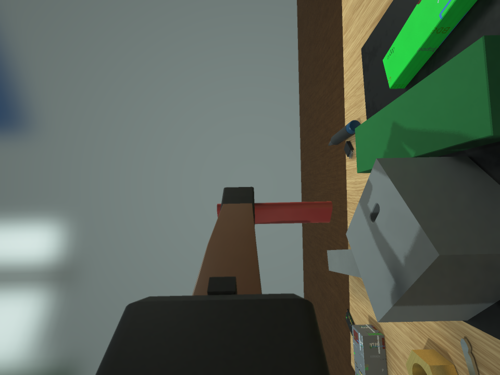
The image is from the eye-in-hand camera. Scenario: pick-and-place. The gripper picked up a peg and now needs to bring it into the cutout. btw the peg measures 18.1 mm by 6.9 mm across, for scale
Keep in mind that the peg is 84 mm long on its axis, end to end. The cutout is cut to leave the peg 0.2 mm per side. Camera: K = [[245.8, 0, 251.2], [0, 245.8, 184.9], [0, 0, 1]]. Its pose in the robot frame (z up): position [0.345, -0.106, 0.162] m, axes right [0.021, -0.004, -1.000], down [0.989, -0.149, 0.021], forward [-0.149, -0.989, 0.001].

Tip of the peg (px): (330, 212)
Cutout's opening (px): (374, 213)
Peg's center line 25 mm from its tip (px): (296, 212)
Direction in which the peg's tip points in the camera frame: [1.00, -0.02, 0.00]
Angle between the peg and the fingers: 90°
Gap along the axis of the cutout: 35.6 mm
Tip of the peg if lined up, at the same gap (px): (328, 214)
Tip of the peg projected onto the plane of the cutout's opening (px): (377, 211)
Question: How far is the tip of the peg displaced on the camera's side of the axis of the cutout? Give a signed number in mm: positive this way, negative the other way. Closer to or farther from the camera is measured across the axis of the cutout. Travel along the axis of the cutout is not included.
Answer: 4.8
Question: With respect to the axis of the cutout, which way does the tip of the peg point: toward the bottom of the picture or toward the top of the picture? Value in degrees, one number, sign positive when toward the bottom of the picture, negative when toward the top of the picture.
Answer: 0
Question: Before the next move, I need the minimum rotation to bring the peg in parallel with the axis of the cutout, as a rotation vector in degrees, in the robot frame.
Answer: [0, 0, 0]
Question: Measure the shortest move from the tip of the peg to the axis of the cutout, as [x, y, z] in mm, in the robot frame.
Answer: [1.5, -4.8, 0.0]
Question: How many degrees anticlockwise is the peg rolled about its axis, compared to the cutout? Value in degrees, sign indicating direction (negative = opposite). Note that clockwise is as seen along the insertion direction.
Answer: 11
